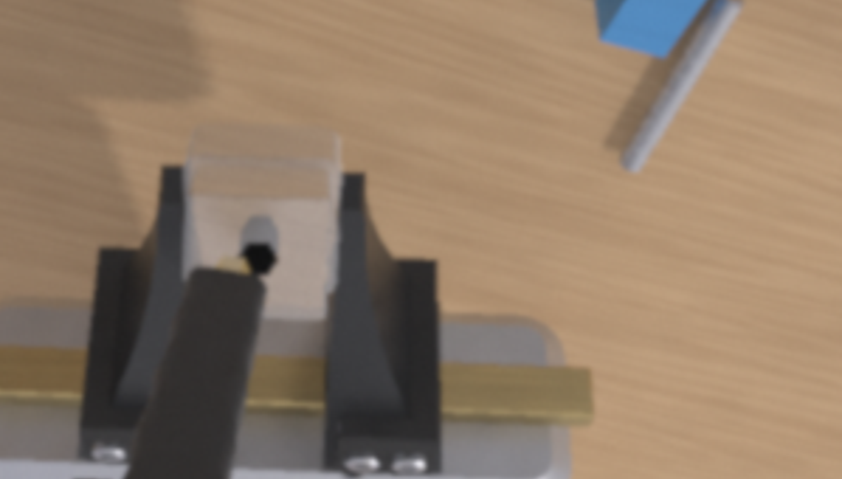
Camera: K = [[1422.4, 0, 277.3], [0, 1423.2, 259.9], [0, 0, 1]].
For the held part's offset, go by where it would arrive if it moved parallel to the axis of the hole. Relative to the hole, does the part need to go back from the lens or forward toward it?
Back from the lens, 1.2 mm.
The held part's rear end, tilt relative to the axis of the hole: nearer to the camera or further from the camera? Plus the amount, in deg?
3° nearer
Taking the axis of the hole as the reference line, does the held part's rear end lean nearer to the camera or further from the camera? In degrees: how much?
3° nearer
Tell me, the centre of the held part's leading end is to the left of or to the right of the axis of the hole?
Left
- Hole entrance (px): (257, 259)
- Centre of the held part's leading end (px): (231, 271)
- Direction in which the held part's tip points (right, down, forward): [0.07, -0.37, 0.93]
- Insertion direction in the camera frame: [0.03, -0.43, 0.90]
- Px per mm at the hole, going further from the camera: 6.7
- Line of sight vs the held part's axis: 23°
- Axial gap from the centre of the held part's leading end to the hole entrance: 7.1 mm
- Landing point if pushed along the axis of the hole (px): (234, 248)
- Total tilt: 4°
